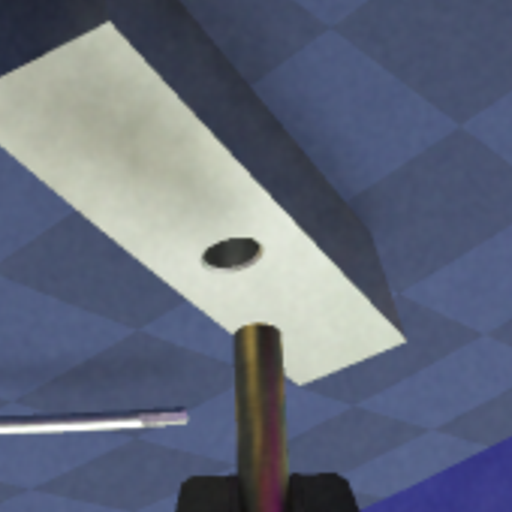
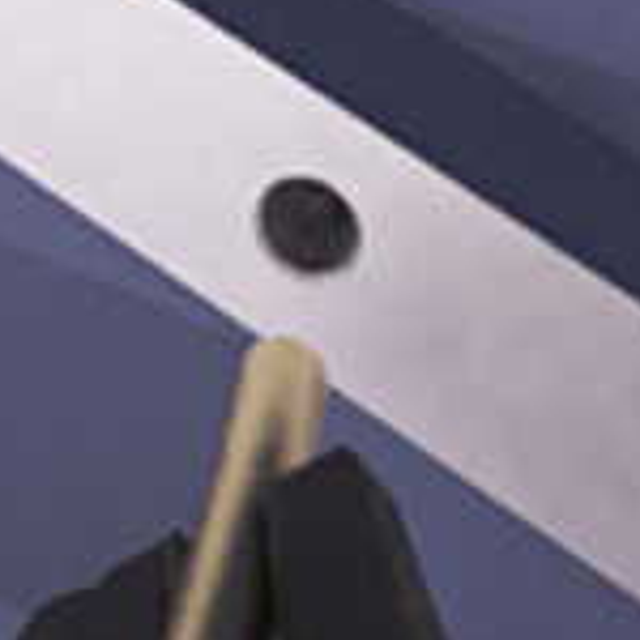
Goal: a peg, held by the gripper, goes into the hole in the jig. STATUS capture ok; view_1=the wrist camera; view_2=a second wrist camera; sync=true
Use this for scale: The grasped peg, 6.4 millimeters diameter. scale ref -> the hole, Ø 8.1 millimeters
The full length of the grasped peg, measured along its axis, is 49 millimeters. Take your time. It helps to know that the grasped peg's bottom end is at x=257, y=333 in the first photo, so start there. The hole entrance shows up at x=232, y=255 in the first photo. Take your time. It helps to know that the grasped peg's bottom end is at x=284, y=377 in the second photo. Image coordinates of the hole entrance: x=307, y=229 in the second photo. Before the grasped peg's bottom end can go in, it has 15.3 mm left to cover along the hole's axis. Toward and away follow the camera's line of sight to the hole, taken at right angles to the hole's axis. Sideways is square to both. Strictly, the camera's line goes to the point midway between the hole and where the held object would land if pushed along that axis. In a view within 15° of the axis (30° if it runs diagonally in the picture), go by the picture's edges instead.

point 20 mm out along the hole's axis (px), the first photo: x=261, y=378
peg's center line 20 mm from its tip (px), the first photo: x=263, y=472
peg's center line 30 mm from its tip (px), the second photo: x=225, y=618
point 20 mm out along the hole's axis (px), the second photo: x=238, y=358
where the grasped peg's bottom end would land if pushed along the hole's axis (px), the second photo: x=333, y=276
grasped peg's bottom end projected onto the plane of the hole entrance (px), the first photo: x=234, y=239
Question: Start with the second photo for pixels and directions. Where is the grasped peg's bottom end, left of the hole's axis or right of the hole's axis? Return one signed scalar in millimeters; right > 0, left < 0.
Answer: +3.5
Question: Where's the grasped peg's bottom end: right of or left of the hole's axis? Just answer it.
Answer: right
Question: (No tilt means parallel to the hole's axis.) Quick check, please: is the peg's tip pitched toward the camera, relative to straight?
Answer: No
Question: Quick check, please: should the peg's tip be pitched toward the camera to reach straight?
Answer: Yes
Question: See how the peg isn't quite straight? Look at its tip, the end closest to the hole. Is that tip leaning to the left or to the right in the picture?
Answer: Left
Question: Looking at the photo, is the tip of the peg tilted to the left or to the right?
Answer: To the left.
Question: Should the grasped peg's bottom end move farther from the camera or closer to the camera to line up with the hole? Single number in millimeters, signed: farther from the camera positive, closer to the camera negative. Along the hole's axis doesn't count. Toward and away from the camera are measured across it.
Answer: -2.4
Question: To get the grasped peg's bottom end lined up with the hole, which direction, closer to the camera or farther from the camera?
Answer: closer
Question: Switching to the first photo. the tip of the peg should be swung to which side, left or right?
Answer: left
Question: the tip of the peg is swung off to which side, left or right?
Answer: right
